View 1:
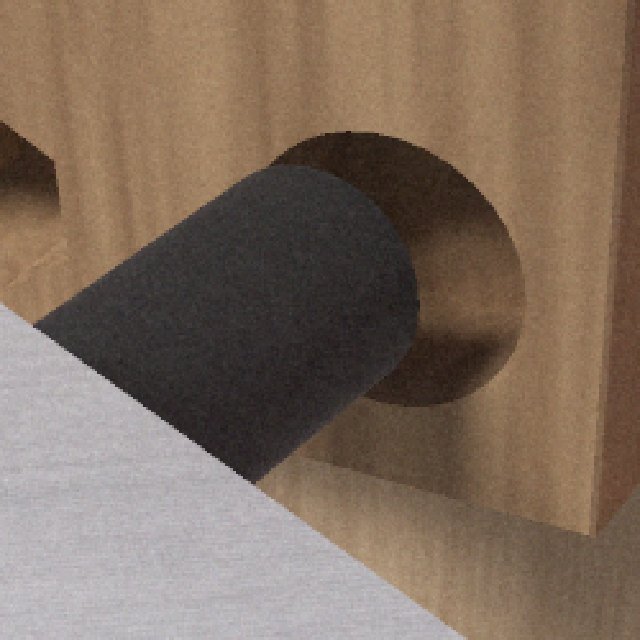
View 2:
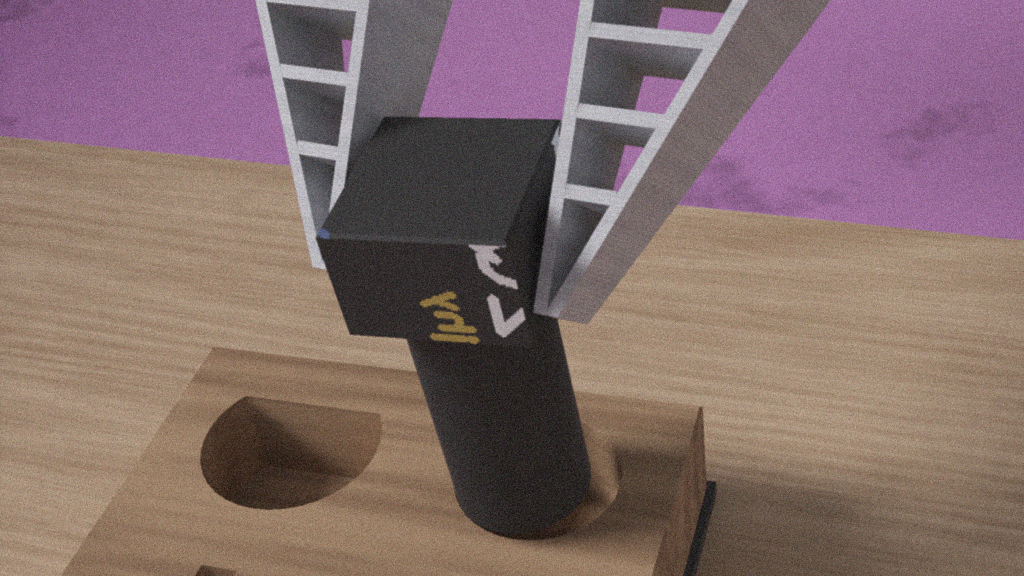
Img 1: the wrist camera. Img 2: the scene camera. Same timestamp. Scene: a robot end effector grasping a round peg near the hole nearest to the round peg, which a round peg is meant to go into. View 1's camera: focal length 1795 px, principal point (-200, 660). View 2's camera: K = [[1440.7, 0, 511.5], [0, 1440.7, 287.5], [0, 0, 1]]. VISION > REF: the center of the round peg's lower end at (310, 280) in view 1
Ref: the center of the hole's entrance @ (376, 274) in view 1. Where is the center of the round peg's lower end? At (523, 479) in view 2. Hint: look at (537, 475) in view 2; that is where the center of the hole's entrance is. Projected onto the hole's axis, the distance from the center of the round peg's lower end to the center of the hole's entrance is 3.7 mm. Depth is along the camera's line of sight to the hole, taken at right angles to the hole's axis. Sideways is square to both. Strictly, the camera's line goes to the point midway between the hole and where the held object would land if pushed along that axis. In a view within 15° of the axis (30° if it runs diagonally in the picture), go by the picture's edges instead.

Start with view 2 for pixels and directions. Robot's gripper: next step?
Tilt the round peg's tail end 4 degrees to the right, pivoting on its leading end. Shift the round peg 2 mm to the right and 4 mm further from the camera. Then push it straight in.
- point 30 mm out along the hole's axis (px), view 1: (191, 456)
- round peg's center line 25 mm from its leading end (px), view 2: (493, 370)
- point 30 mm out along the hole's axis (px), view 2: (516, 338)
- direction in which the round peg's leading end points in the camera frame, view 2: [0.18, 0.74, 0.65]
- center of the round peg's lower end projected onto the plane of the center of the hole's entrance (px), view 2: (526, 495)
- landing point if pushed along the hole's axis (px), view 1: (331, 259)
